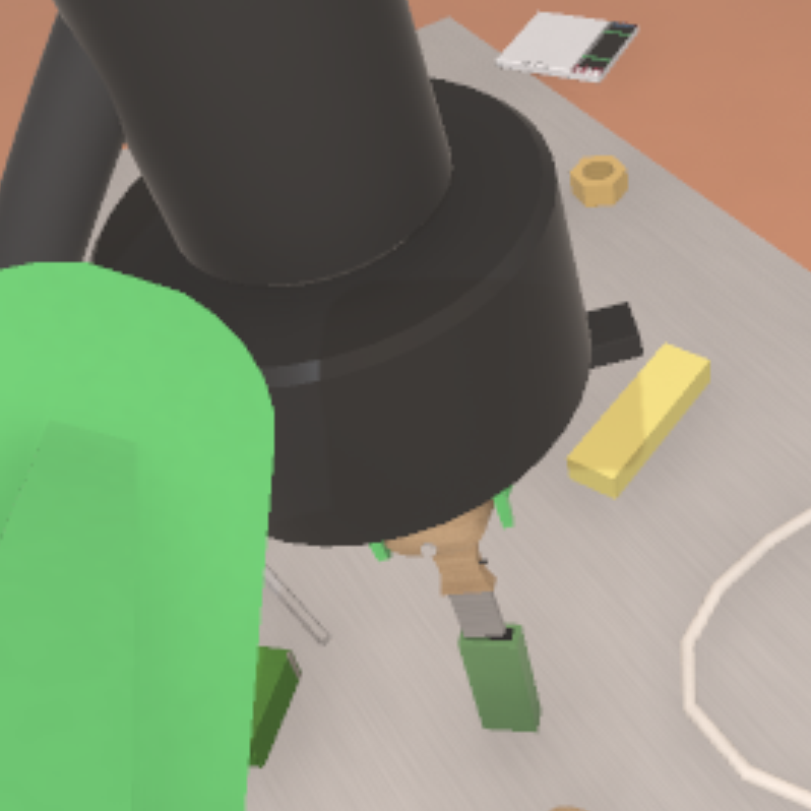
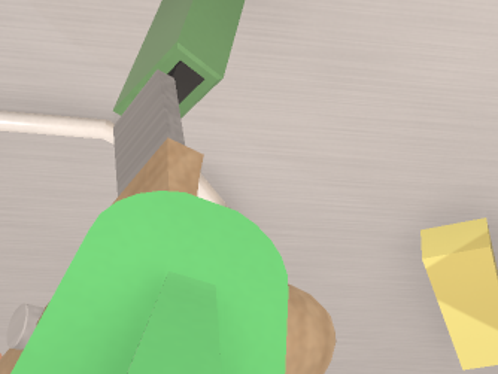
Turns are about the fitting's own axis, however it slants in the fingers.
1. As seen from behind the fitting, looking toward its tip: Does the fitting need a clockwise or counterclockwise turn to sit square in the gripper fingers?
counterclockwise

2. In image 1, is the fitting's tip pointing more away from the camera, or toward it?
away

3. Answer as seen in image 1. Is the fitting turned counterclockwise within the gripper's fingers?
no

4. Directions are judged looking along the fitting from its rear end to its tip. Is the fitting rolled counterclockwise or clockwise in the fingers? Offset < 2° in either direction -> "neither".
clockwise
